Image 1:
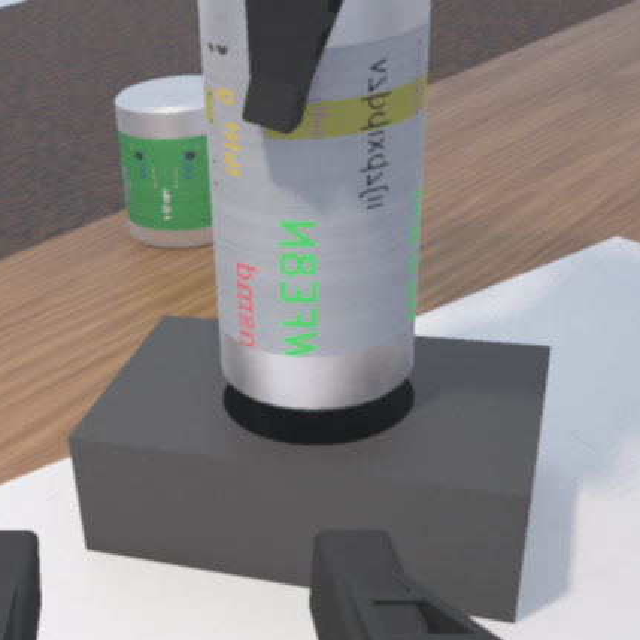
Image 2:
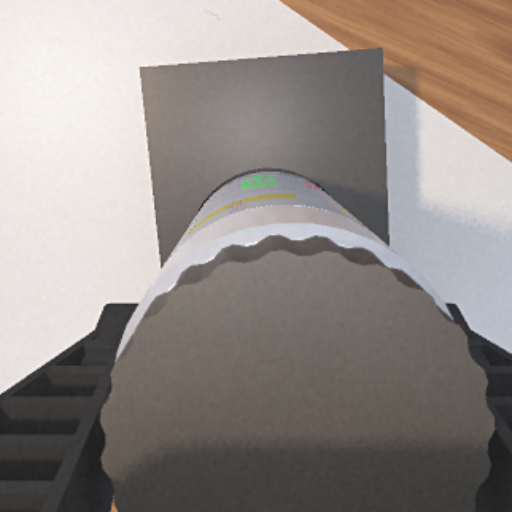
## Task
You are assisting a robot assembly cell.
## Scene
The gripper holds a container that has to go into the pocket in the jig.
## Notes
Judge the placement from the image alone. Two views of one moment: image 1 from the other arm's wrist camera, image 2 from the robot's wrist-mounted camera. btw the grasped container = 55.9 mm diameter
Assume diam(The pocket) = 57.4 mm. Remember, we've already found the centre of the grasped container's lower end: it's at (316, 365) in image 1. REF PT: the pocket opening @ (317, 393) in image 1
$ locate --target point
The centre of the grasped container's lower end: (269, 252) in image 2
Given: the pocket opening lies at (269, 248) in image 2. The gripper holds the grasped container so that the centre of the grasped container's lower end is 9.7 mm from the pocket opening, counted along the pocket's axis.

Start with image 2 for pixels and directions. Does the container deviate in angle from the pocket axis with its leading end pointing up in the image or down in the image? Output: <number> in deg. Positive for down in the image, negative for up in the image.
0
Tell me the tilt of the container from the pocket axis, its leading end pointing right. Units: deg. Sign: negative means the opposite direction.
0
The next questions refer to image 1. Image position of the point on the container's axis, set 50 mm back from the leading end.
(314, 205)
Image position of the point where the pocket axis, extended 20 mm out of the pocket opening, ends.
(316, 335)
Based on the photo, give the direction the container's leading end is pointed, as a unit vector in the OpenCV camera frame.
[0.10, 0.84, 0.54]
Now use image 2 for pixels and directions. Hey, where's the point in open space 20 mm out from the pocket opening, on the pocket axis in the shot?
(270, 259)
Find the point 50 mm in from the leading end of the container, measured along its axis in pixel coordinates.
(274, 288)
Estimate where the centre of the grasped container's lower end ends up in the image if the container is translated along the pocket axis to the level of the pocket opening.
(268, 247)
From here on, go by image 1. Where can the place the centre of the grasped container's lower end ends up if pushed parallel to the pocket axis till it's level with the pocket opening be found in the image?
(316, 393)
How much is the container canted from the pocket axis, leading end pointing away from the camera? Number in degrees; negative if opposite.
0
